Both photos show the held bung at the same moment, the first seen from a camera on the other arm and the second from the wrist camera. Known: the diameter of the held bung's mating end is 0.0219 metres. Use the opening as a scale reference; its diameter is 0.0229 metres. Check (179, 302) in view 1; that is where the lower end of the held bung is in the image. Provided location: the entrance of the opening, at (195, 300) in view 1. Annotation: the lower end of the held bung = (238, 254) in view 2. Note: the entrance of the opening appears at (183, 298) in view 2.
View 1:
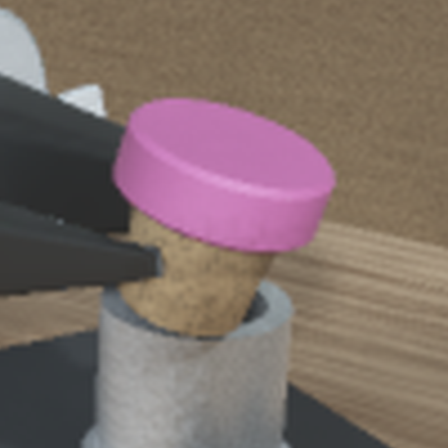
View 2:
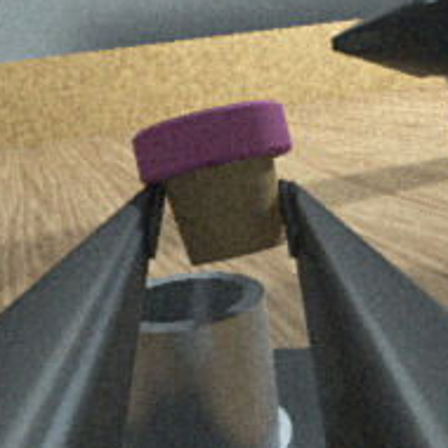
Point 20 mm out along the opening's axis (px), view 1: (202, 181)
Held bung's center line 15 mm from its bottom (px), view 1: (209, 215)
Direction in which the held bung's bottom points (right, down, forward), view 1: [-0.24, 0.88, 0.41]
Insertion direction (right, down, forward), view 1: [-0.01, 0.95, 0.32]
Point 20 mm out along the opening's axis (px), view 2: (168, 193)
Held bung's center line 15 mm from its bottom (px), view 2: (220, 179)
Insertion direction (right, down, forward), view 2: [0.12, 0.98, 0.13]
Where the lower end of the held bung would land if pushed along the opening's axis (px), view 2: (241, 278)
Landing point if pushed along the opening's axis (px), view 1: (178, 332)

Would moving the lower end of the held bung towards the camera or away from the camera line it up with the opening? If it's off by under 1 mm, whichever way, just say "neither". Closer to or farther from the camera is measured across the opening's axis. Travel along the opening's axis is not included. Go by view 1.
Away

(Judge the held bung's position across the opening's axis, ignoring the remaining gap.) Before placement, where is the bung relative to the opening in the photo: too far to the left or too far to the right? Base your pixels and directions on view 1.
It's too far to the left.

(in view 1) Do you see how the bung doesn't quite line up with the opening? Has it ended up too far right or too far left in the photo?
It's ended up too far left.

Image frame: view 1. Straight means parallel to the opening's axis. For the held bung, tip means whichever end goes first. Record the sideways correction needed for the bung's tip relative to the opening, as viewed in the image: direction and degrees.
Right, 14°

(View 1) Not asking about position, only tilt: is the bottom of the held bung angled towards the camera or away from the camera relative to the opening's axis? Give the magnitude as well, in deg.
4° away

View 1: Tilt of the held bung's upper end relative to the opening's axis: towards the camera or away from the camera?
Towards

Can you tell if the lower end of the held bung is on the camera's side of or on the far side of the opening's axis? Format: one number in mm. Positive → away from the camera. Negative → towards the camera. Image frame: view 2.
7

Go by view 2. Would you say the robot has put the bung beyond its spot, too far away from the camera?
Yes

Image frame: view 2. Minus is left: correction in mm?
-11 mm

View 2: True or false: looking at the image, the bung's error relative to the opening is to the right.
True

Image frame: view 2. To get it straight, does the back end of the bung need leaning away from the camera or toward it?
Toward the camera

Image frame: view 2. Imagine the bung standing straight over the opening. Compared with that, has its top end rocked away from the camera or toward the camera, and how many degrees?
Away from the camera, 13 degrees.
